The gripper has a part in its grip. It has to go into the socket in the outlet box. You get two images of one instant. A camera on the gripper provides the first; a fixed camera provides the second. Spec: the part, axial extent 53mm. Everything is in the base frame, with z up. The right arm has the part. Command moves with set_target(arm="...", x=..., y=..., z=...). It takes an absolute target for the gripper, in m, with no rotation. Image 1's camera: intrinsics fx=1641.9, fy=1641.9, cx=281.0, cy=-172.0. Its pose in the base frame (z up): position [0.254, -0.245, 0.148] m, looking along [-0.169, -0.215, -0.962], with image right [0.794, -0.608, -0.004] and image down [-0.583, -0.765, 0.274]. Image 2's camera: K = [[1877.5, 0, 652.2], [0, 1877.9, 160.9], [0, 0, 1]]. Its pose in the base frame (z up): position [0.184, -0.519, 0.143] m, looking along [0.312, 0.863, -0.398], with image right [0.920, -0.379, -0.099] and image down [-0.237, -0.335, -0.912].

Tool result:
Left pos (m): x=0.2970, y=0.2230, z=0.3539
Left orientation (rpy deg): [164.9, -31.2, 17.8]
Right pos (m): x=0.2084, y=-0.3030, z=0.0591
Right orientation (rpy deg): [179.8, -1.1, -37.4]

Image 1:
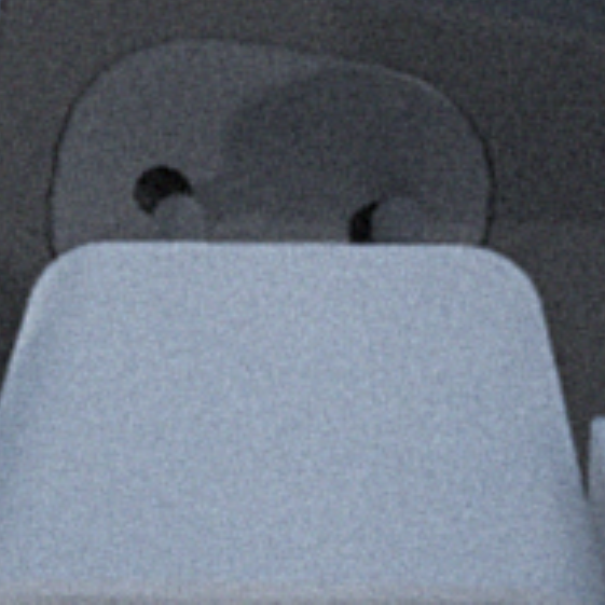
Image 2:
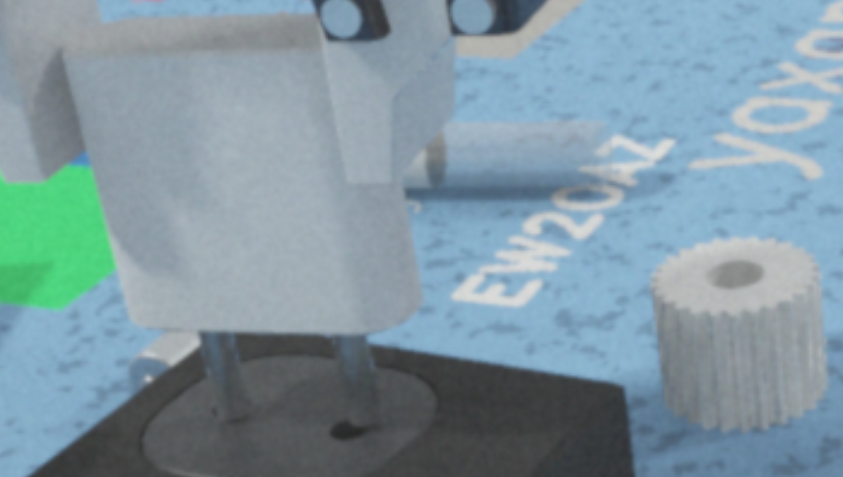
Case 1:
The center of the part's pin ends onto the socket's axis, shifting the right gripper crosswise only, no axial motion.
set_target(arm="right", x=0.2073, y=-0.3018, z=0.0591)

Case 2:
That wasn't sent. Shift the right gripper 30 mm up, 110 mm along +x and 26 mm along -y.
set_target(arm="right", x=0.3184, y=-0.3290, z=0.0891)
